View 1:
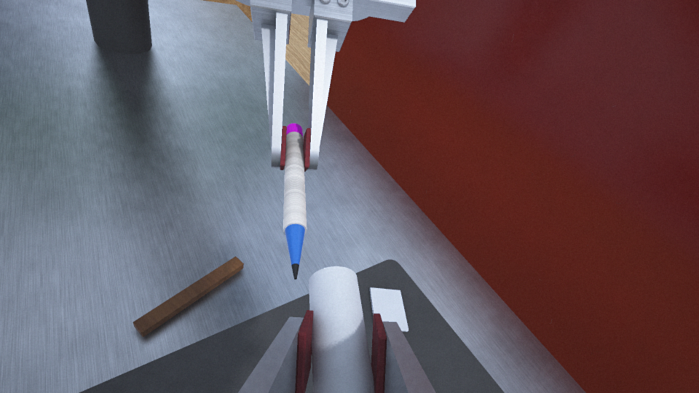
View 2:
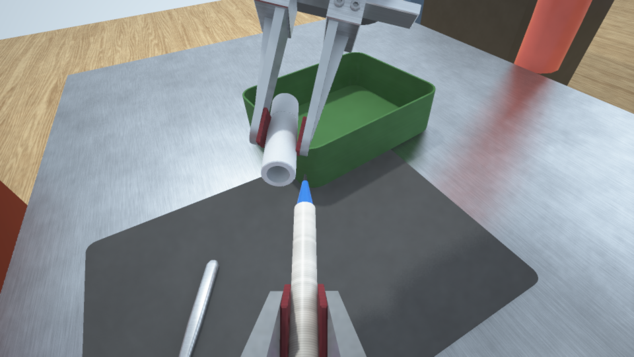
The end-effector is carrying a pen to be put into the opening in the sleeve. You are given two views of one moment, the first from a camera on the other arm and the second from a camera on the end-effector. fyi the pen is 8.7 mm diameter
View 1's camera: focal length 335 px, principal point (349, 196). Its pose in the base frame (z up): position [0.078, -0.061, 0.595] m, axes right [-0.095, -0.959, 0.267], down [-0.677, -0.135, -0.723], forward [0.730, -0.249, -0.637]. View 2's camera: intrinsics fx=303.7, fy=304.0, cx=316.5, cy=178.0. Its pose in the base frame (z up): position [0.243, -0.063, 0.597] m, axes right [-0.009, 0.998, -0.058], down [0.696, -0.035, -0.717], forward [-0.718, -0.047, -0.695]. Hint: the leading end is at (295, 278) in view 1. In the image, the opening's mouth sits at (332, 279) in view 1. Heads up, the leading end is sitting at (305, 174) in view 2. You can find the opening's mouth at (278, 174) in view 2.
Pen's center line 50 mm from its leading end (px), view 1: (294, 179)
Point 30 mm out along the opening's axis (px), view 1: (326, 214)
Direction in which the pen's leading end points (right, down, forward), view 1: [0.12, 0.69, -0.72]
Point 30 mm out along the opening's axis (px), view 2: (272, 227)
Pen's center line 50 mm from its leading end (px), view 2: (304, 274)
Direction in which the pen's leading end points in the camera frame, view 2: [-0.02, -0.69, 0.72]
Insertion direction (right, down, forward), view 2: [-0.02, -0.69, 0.72]
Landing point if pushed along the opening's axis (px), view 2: (305, 174)
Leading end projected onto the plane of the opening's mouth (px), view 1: (295, 279)

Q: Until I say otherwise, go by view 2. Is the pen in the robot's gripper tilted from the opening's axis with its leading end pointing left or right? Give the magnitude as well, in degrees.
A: 0°

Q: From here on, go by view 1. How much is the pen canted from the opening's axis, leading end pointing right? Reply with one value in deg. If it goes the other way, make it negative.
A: 0
